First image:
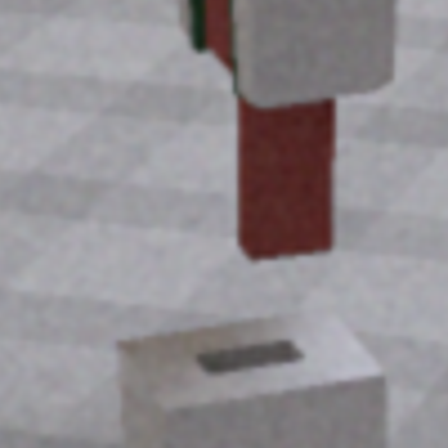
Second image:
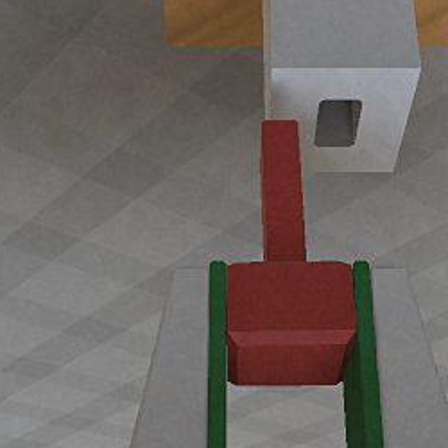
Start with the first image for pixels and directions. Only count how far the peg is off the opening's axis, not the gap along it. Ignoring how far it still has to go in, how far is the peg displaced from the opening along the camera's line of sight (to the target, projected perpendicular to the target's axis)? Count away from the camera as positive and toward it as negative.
+9.2 mm

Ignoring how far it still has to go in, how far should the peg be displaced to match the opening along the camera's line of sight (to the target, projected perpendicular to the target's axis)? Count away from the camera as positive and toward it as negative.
-9.2 mm

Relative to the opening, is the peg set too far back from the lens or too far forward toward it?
Too far back from the lens, 9.2 mm.

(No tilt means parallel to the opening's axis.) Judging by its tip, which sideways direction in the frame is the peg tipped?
Left

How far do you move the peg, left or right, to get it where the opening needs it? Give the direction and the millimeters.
3.9 mm left
